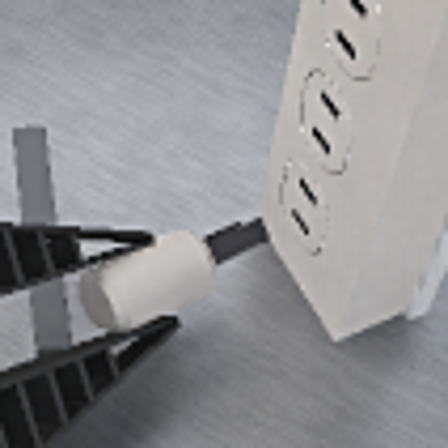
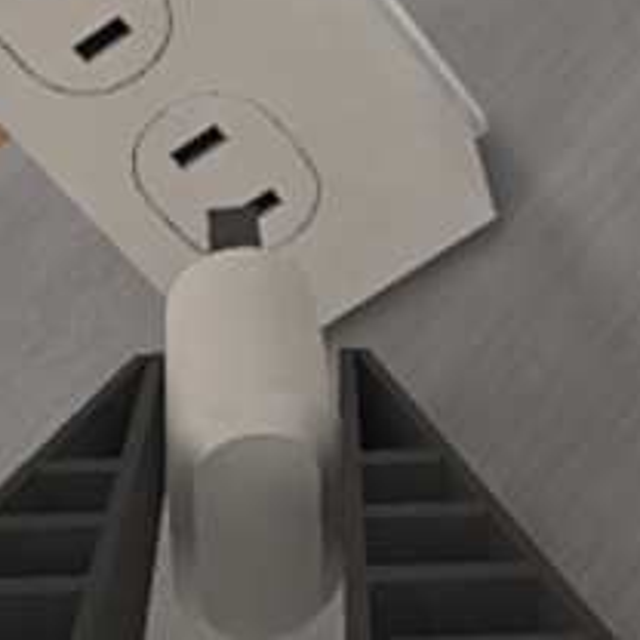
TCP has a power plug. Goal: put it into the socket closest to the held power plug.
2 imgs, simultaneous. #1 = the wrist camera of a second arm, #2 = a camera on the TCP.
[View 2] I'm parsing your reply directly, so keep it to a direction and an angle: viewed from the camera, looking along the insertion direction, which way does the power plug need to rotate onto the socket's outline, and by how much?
counterclockwise 35°
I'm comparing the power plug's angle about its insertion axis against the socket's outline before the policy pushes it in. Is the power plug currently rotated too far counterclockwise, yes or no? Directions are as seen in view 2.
No.
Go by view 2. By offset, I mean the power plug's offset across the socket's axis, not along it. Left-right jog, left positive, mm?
1.3 mm
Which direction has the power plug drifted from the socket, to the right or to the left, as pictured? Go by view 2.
It has drifted to the right.
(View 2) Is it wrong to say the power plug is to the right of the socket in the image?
No
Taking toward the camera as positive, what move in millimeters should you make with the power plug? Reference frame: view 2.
1.7 mm
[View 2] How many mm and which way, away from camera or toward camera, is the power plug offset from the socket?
1.7 mm away from the camera.
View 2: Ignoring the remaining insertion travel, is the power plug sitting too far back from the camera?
Yes.
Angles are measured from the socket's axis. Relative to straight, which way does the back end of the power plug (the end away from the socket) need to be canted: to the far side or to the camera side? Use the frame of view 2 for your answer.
Far side
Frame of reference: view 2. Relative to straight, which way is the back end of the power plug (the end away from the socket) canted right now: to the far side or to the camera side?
Camera side
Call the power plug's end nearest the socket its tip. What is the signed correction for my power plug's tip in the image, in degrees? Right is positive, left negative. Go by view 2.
4°
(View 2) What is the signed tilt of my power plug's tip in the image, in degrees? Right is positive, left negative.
-4°
